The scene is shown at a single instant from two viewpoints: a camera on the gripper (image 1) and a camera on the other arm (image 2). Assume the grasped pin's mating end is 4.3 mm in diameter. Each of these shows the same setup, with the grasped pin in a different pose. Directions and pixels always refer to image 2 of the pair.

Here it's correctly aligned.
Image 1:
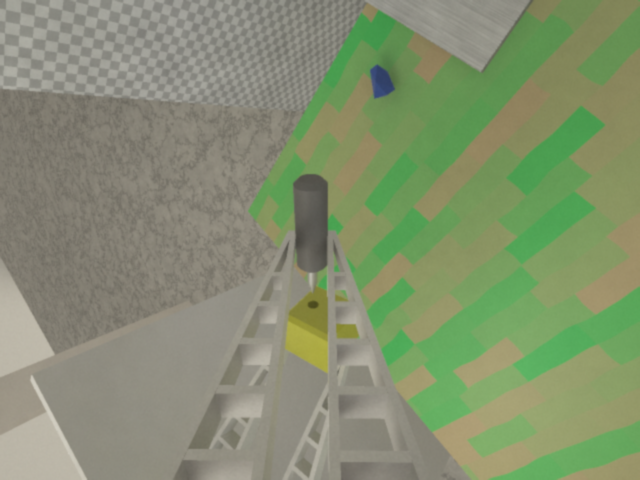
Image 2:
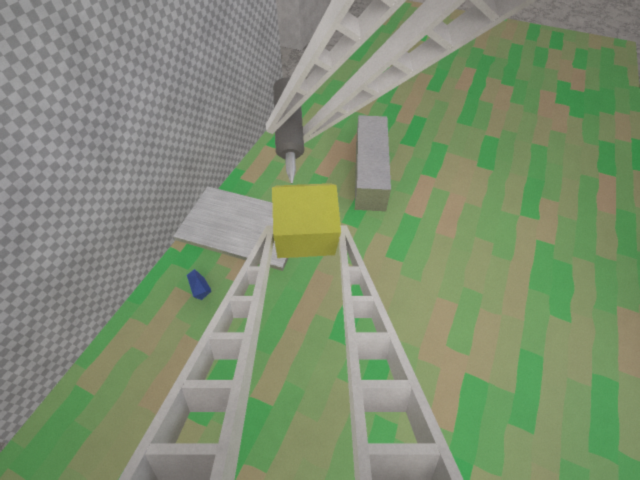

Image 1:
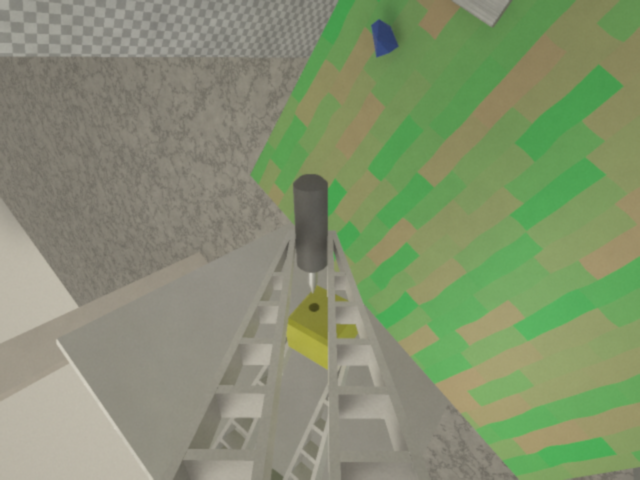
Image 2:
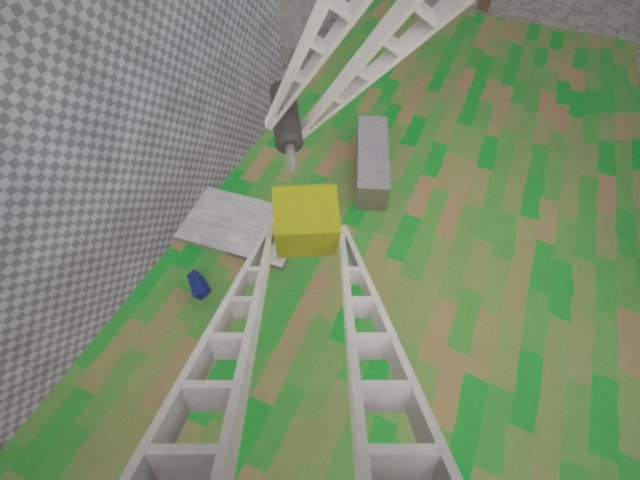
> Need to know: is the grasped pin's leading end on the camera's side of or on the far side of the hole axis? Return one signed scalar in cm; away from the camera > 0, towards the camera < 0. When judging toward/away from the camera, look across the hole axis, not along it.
-0.09

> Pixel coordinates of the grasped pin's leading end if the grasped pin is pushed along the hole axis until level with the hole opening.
(294, 196)

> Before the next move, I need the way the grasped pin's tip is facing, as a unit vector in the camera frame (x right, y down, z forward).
[0.13, 0.86, -0.48]

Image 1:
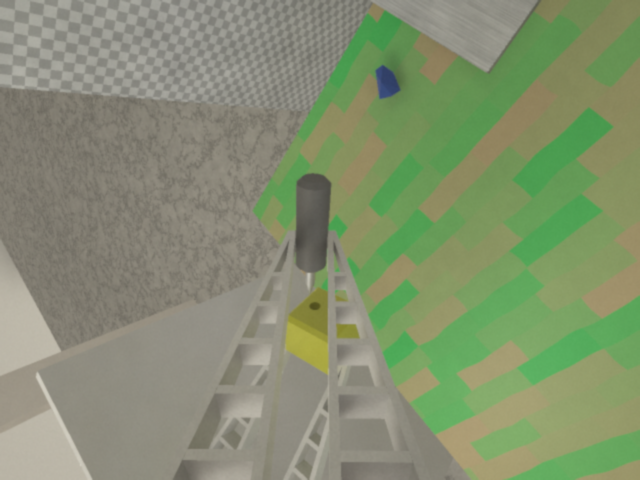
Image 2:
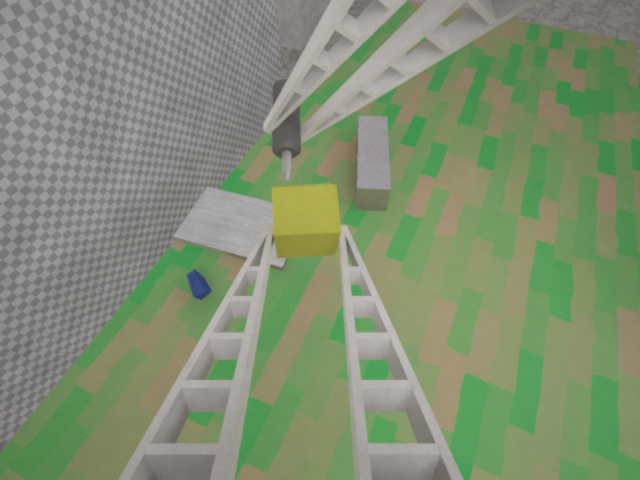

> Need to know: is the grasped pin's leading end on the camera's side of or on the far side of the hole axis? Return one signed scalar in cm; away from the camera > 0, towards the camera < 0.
-0.12

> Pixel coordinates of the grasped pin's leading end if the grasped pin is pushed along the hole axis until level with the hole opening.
(287, 197)

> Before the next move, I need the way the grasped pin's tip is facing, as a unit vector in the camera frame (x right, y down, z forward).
[0.05, 0.91, -0.41]

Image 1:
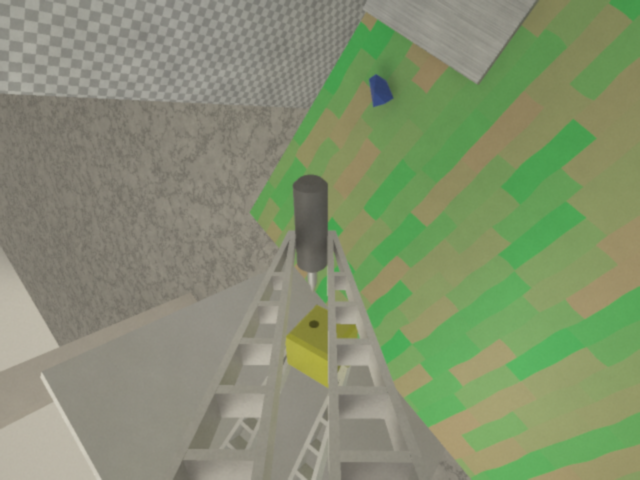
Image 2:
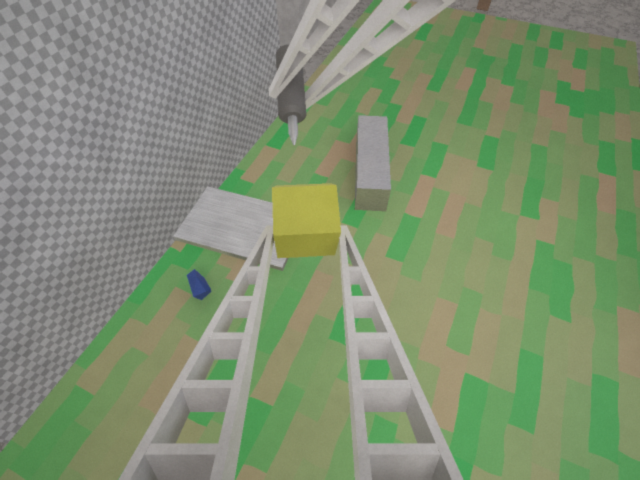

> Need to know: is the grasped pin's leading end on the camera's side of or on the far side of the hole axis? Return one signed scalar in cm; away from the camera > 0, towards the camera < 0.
-0.27

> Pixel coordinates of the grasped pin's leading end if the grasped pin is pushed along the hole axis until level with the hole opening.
(297, 194)

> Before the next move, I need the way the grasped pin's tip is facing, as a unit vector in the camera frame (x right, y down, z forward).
[0.07, 0.93, -0.36]

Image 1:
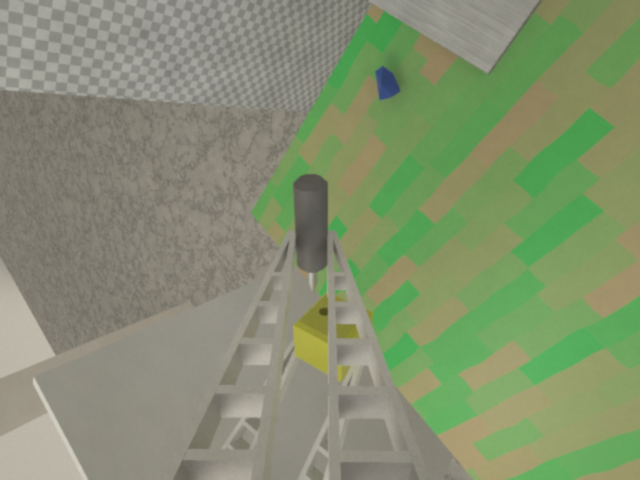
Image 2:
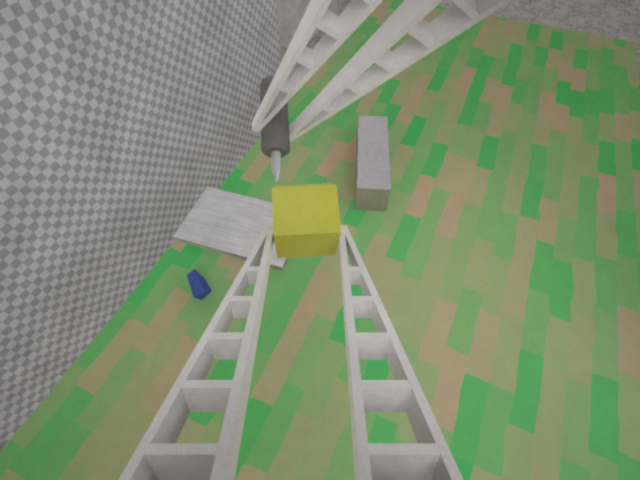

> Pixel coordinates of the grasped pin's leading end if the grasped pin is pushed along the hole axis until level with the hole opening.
(277, 198)

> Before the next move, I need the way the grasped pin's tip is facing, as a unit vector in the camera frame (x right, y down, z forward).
[0.07, 0.93, -0.36]

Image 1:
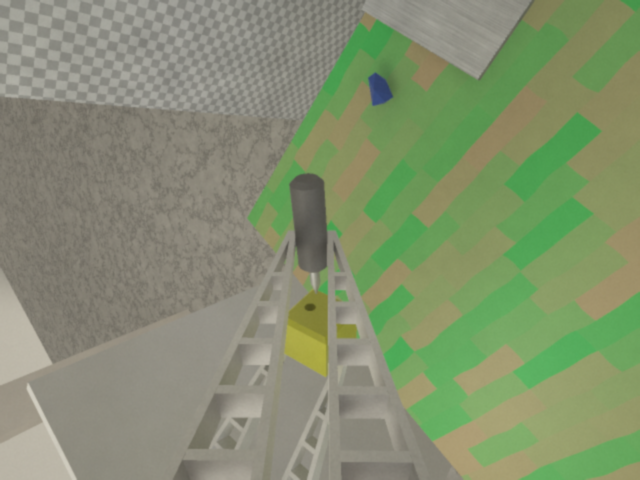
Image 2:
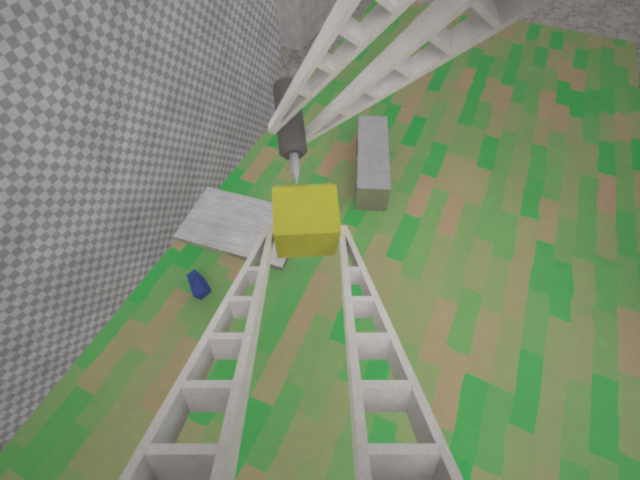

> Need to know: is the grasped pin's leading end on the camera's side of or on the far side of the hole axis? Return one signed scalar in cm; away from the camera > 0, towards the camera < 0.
0.19

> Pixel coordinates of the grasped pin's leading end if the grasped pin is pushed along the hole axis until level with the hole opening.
(297, 199)

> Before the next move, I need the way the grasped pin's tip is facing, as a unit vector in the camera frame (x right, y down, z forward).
[0.12, 0.94, -0.33]
